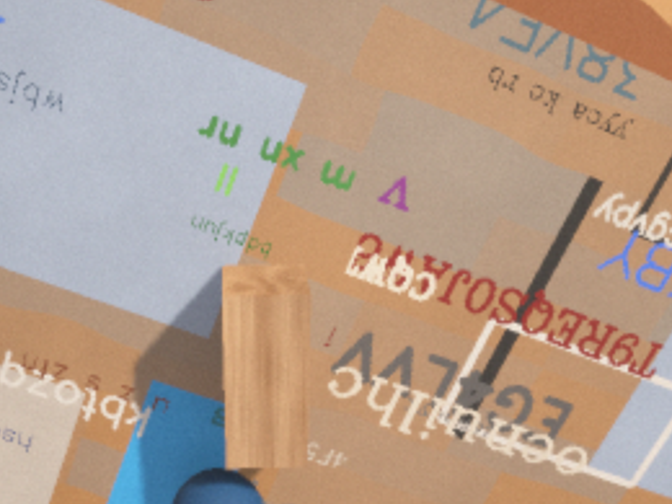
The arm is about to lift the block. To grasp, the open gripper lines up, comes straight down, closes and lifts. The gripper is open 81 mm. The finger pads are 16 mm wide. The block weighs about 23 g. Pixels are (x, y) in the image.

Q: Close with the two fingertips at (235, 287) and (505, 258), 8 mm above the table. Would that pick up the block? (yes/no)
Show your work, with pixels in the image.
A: Way in: a finger hits the block at (222, 338).
Answer: no
